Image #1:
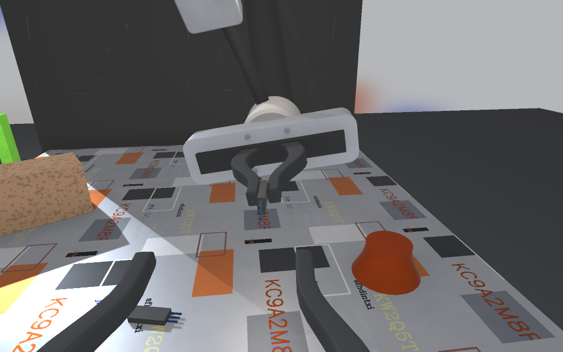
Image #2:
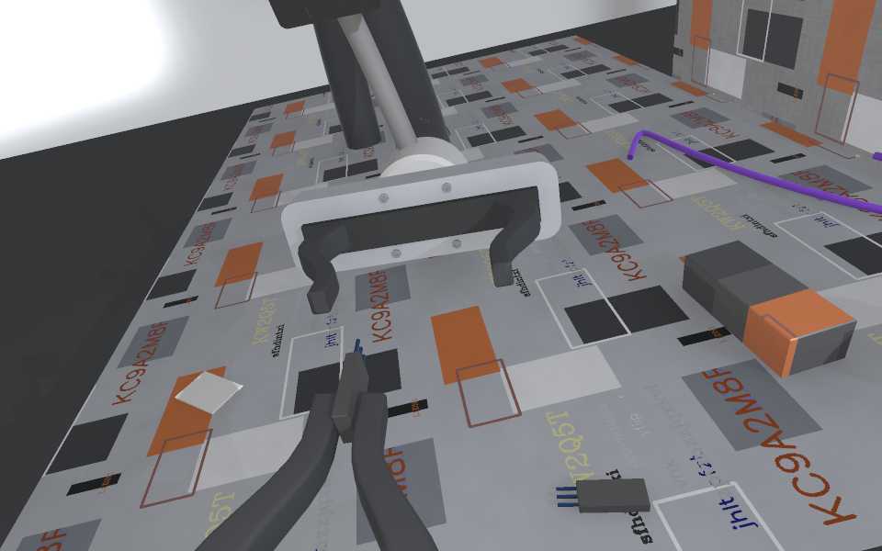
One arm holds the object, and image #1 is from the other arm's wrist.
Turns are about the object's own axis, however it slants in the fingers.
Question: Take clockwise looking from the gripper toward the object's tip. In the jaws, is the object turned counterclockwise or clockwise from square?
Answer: Counterclockwise

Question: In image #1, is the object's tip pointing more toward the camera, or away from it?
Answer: Toward

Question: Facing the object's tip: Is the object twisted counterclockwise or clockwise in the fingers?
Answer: Clockwise
